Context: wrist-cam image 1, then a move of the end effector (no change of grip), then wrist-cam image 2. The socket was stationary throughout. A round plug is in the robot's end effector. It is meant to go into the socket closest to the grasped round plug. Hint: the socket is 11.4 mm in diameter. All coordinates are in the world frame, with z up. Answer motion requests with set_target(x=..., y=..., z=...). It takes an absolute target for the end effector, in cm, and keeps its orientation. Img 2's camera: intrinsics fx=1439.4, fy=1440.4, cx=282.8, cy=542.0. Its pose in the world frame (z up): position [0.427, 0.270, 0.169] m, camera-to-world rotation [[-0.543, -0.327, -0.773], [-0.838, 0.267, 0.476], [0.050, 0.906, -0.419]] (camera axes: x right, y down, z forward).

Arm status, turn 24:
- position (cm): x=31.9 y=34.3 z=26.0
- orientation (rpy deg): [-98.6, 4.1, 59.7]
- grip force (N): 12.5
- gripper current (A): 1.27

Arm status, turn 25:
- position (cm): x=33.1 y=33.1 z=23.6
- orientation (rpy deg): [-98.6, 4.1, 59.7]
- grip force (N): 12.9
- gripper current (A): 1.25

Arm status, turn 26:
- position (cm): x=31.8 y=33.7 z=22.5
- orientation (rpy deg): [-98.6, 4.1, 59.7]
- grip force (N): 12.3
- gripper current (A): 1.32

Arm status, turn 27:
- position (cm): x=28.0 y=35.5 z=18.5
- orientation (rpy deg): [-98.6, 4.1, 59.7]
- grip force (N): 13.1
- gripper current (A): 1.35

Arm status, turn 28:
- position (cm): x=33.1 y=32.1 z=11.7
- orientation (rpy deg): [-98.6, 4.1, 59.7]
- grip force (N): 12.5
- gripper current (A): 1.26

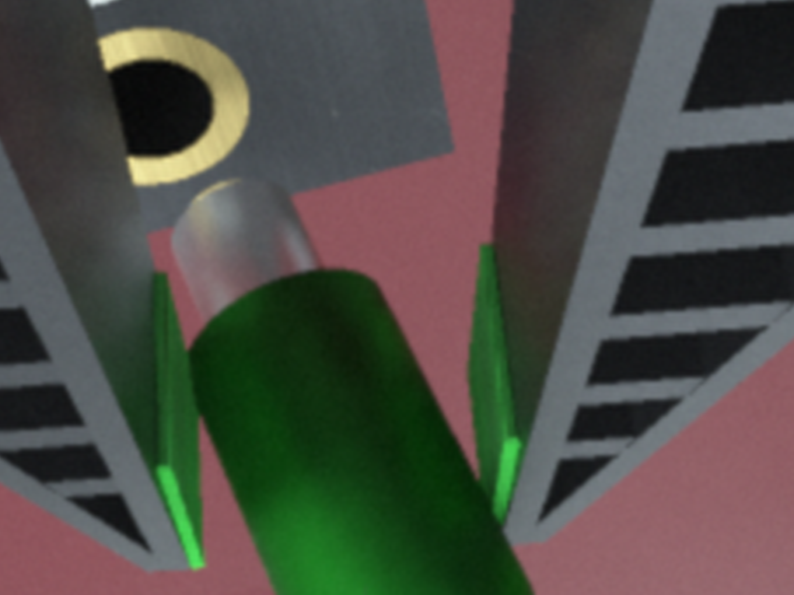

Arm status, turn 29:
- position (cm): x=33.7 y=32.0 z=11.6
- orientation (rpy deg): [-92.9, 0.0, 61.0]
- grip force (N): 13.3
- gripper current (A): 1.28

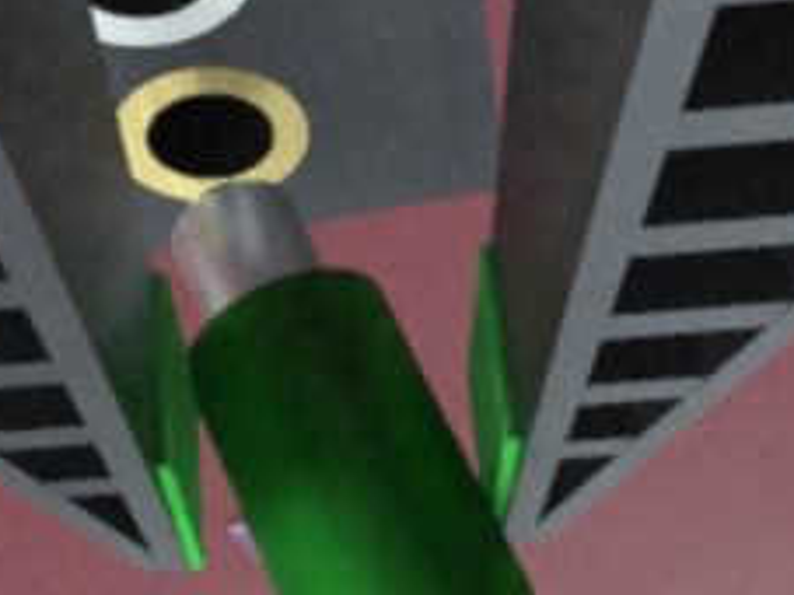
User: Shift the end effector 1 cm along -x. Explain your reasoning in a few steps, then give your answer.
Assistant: Now at x=33.7 y=32.0 z=11.6
Move by x=-1.0 y=0.0 z=0.0
x: 33.7 - 1.0 = 32.7
y: 32.0 + 0.0 = 32.0
z: 11.6 + 0.0 = 11.6
Answer: set_target(x=32.7, y=32.0, z=11.6)

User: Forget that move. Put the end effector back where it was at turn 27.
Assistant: set_target(x=28.0, y=35.5, z=18.5)

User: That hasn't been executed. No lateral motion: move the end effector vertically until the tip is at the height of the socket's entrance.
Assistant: set_target(x=33.7, y=32.0, z=10.8)
